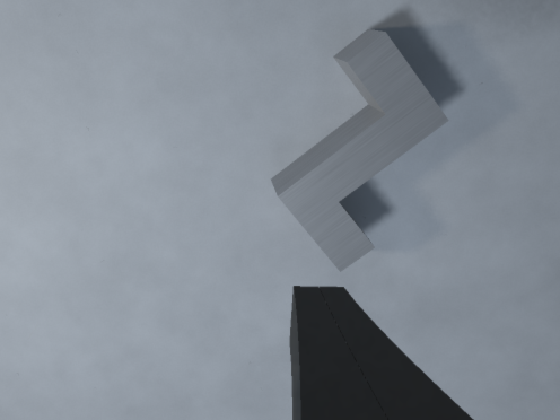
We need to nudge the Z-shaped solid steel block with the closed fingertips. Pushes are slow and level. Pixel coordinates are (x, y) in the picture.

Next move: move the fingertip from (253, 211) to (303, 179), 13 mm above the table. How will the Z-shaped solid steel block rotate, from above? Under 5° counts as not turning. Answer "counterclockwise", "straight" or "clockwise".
straight
